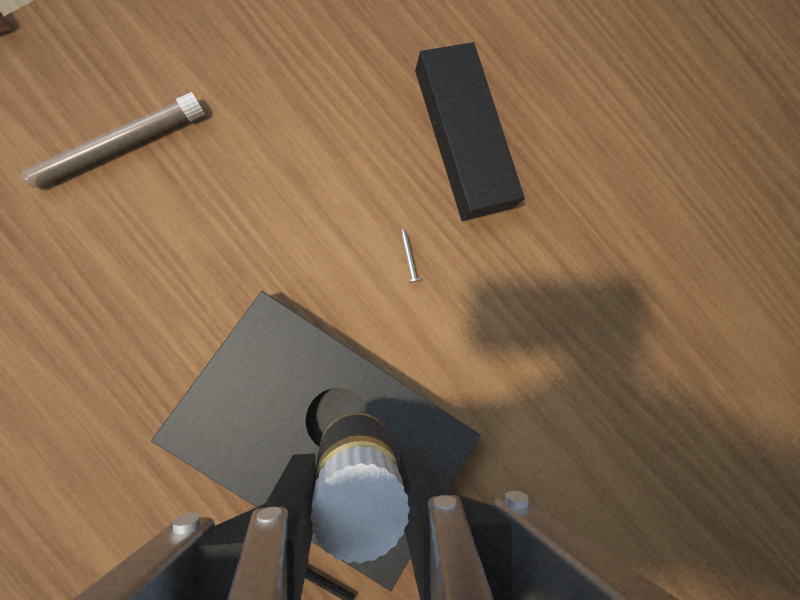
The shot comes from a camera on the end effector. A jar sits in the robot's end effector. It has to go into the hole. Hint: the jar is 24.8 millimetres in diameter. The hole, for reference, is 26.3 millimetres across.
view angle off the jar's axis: 19°
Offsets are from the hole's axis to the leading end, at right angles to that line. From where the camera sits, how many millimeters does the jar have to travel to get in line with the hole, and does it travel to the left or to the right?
7 mm, to the left
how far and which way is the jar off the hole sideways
7 mm right
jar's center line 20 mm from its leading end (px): (357, 469)
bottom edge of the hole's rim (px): (336, 451)
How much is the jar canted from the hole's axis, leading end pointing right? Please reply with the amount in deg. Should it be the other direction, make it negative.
0
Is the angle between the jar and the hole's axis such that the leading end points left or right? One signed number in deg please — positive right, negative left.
0
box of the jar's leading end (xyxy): [325, 416, 384, 475]
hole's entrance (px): (337, 419)
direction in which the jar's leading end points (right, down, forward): [-0.14, 0.02, 0.99]
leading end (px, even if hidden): (355, 446)
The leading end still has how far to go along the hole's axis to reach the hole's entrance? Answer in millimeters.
Unclear from nearly end-on: probably 17 to 35 mm. A side view would help.
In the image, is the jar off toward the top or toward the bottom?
Bottom
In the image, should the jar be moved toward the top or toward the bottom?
Top
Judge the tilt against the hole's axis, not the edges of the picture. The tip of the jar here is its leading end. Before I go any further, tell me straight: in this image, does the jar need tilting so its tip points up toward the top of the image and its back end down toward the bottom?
No
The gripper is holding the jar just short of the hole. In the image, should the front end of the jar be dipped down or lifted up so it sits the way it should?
down
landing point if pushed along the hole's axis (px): (353, 430)
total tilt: 6°
